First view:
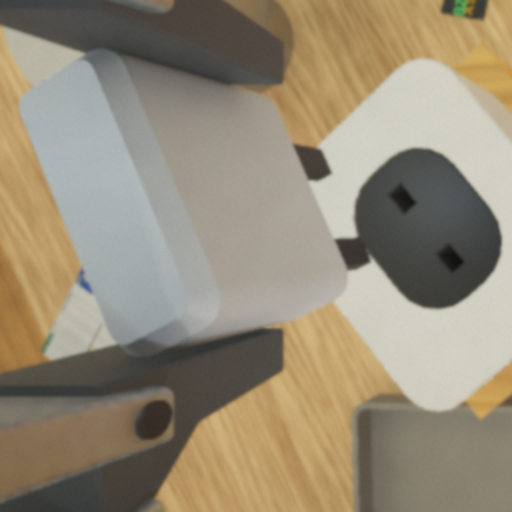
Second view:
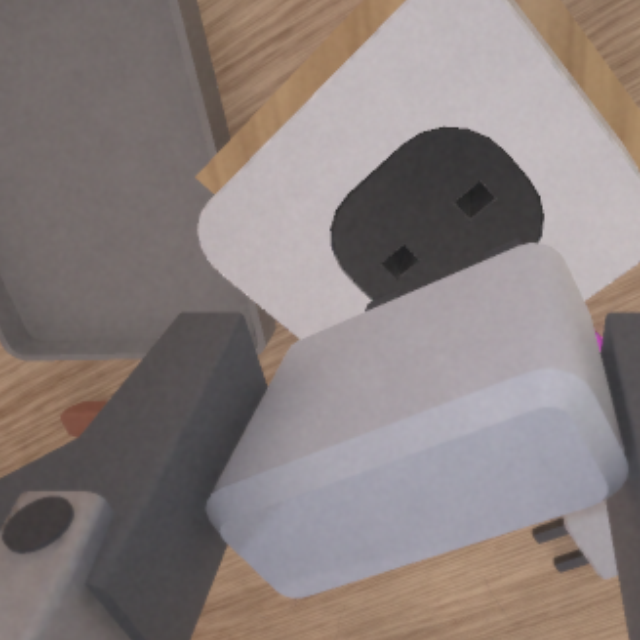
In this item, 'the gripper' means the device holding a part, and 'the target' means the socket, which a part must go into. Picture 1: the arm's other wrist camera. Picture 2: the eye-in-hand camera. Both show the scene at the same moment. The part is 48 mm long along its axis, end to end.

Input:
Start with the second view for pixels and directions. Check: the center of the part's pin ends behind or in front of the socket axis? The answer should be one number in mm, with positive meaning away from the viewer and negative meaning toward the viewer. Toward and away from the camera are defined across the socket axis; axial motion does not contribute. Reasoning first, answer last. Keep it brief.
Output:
The second view: leading end at x=447, y=279, socket at x=436, y=232
The first view: leading end at x=340, y=209, socket at x=426, y=228
Let g be the gap along the axis, d the offset away from the second view's camera, and s the offset to the right in the second view
s ≈ 3.7 mm
In the second view it looks 7.1 mm out along the axis: 0.41 g + 0.91 d - 0.03 s = 7.1
In the first view it looks 17.9 mm out along the axis: 0.47 g - 0.85 d - 0.22 s = 17.9
Solving: g = 29.8 mm, d = -5.5 mm
So: -5.5
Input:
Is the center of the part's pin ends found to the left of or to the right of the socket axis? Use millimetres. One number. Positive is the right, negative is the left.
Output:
+3.7
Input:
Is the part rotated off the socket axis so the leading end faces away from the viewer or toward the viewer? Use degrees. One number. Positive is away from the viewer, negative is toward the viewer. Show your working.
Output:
If it were straight, the part would be seen about 29° from end-on
It's seen about 29° from end-on
Its tail end leans 29 - 29 = 0°
So: 0
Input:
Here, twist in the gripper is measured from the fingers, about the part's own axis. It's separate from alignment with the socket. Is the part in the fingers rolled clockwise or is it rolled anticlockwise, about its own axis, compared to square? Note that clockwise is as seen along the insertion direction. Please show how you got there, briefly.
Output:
Across its leading end, its midline runs from x=374, y=310 to x=524, y=246
Square in the fingers, that would run from x=362, y=279 to x=532, y=279
So it's rolled about 26° anticlockwise
So: anticlockwise
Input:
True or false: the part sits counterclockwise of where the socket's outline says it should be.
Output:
False.
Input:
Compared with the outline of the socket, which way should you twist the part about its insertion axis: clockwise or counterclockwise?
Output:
Twist it counterclockwise.
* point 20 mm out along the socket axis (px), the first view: x=384, y=229
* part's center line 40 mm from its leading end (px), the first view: x=162, y=203
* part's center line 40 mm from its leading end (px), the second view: x=418, y=452
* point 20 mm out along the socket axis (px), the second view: x=426, y=276
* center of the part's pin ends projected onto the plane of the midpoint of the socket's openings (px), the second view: x=458, y=212
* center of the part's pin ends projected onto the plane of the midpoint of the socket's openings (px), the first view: x=410, y=211
